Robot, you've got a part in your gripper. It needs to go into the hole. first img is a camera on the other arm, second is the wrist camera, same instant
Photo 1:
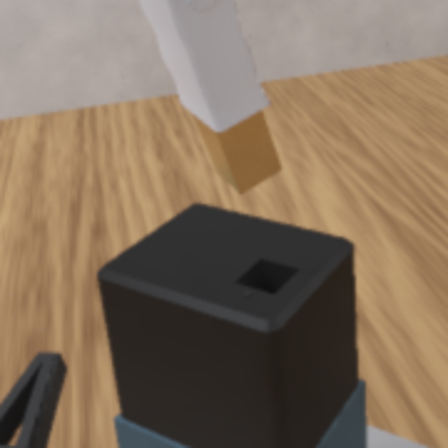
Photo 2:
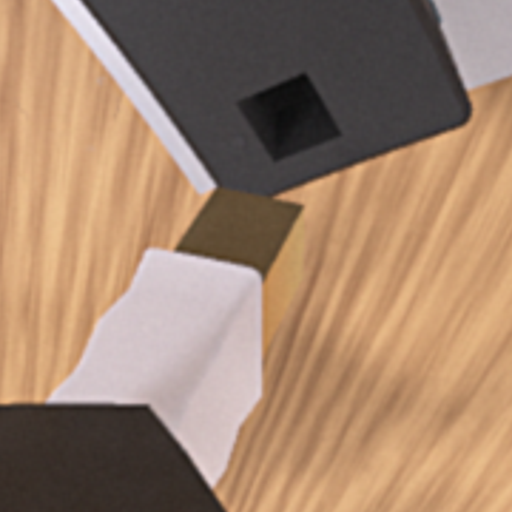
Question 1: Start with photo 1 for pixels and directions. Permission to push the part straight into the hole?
No. Tilt the part's tail end 12.7° to the right and 10.5° away from the viewer, pivoting on its tip. Roll it 28.6° anticlockwise, as seen from its tail end. Shift the part 2.1 mm to the right and 3.1 mm away from the viewer. Then guide it straight in.

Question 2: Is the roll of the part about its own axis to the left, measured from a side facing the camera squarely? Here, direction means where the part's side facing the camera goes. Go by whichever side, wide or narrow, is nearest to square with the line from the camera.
No

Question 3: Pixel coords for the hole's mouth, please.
(267, 275)

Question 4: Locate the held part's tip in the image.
(250, 172)

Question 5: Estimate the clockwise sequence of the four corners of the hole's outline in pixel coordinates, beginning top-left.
(234, 282), (260, 258), (300, 269), (275, 294)

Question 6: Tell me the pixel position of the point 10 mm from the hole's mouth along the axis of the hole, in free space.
(264, 240)

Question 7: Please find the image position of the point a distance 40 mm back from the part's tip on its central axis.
(192, 18)

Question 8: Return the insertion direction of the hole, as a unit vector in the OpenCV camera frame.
[0.04, 0.94, 0.33]

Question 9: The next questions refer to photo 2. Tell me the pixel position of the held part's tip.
(261, 230)

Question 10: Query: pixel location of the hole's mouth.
(289, 118)

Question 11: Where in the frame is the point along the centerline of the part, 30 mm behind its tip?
(170, 390)

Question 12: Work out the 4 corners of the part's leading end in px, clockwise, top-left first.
(218, 187), (303, 204), (301, 272), (222, 254)

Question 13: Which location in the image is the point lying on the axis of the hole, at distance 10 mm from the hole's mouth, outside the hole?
(289, 148)

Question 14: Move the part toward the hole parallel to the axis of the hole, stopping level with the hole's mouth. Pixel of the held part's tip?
(268, 128)

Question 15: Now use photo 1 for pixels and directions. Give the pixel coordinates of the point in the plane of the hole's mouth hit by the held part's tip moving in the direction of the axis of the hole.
(259, 283)
